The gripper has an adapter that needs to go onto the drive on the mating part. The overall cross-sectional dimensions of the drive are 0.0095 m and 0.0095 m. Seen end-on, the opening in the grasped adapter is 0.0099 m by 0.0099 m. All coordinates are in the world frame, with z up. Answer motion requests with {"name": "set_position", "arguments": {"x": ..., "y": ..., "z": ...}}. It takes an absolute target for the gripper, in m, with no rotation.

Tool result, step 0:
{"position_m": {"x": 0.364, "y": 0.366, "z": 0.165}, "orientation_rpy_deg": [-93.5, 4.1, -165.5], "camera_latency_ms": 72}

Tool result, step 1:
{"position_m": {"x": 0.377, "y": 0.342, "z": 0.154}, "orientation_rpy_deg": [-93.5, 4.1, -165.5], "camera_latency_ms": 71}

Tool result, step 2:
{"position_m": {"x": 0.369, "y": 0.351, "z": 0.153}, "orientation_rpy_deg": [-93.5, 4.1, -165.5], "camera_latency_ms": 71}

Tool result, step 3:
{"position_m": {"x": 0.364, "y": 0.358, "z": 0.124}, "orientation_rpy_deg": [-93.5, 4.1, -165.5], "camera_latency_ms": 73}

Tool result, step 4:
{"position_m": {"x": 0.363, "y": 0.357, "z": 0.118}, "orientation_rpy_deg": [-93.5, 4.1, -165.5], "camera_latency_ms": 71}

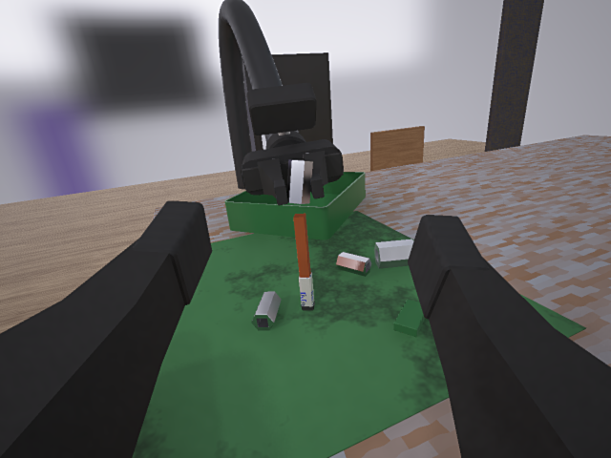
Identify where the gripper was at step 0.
{"x": 0.364, "y": 0.366, "z": 0.165}
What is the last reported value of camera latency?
71 ms
